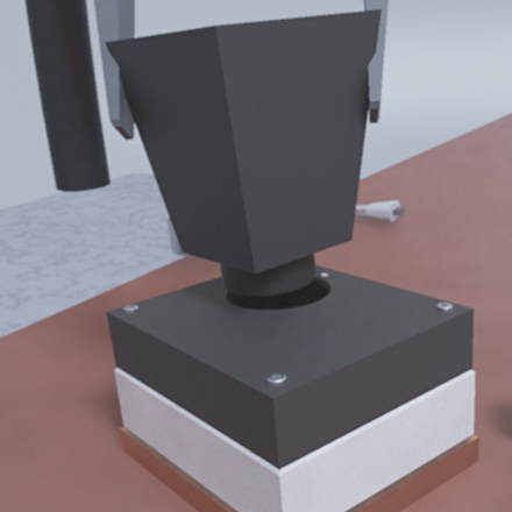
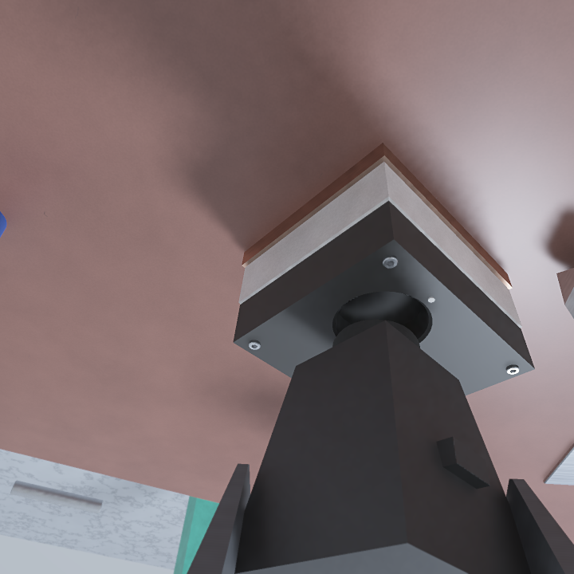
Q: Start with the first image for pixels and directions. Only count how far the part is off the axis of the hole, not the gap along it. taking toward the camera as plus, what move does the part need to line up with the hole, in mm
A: -4 mm
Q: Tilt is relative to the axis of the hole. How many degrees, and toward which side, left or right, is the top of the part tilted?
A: 1.9 degrees, left
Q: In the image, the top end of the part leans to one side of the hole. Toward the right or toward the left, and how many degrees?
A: Toward the left, 1.9°
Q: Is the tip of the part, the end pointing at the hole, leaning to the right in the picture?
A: Yes
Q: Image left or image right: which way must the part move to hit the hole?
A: Image right
